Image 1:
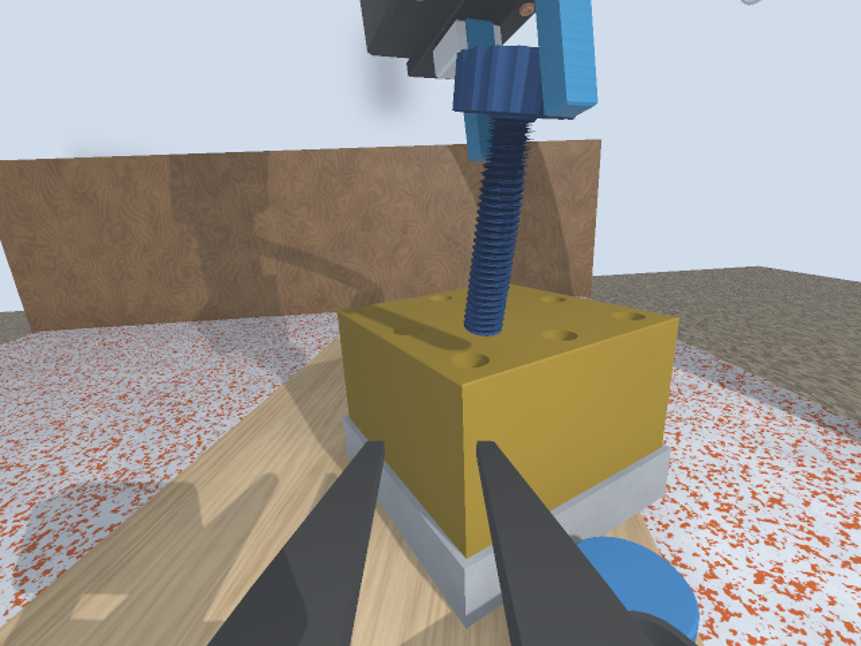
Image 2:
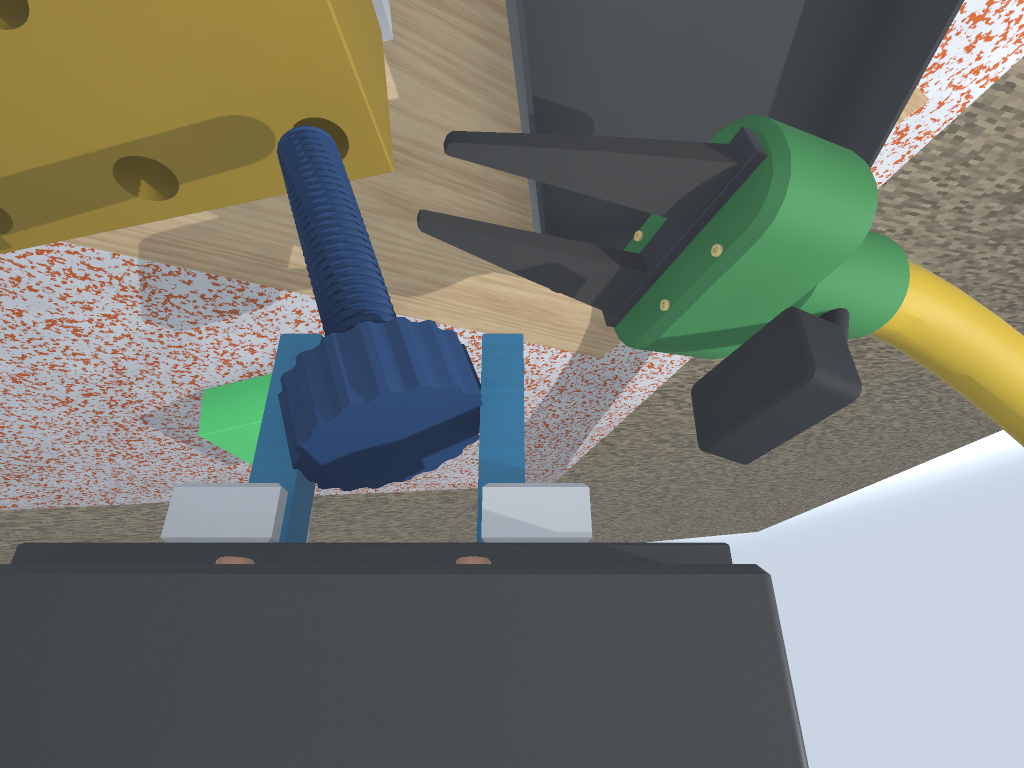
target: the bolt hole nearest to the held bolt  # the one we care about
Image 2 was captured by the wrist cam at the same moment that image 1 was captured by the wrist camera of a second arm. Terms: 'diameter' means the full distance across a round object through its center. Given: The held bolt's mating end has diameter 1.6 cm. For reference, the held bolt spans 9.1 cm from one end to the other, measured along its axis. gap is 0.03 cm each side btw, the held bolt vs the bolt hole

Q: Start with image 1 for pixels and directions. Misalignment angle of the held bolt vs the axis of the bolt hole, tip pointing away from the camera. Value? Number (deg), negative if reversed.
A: +9
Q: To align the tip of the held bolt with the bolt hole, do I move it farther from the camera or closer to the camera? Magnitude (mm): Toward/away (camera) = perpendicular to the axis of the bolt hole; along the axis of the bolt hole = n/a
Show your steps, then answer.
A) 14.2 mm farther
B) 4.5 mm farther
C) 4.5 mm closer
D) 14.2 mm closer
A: Image 1: tip at (482, 327), bolt hole at (468, 360)
Image 2: tip at (307, 151), bolt hole at (319, 142)
Let g be the gap along the axis, d the offset away from image 1's camera, and s the offset to the right in image 1
s ≈ 5.7 mm
In image 1 it looks 13.0 mm out along the axis: 0.93 g + 0.37 d - 0.01 s = 13.0
In image 2 it looks -3.0 mm across the axis (right is positive): -0.97 d + 0.24 s = -3.0
Solving: g = 12.2 mm, d = 4.5 mm
=> C
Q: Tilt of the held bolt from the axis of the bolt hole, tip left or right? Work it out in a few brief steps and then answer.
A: Tip at (482, 327)
50 mm back along its center line: (500, 199)
If it were straight, that would be at (481, 197)
The difference has a component of 18.1 px right
At about 2.83 px/mm, that's 18.1 / 2.83 = 6.4 mm
Its back end leans asin(6.4 / 50) = 7° that way, so its tip points left
=> left
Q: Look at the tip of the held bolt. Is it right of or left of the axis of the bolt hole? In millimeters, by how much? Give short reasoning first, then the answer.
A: Tip at (482, 327), bolt hole at (468, 360)
Gap along the axis ≈ 12.2 mm
Pushed straight in, it lands at (482, 356)
Its miss has a component of 14.0 px right
Scale that way ≈ 2.47 px/mm
Offset = 14.0 / 2.47 = 5.7 mm
=> right, 5.7 mm
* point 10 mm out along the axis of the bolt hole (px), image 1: (468, 336)
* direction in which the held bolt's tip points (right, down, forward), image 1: [-0.07, 0.89, 0.44]
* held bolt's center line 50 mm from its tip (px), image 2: (349, 286)
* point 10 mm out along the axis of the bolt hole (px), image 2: (319, 166)
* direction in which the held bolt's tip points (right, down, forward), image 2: [-0.36, -0.81, 0.47]
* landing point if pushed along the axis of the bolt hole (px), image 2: (307, 121)
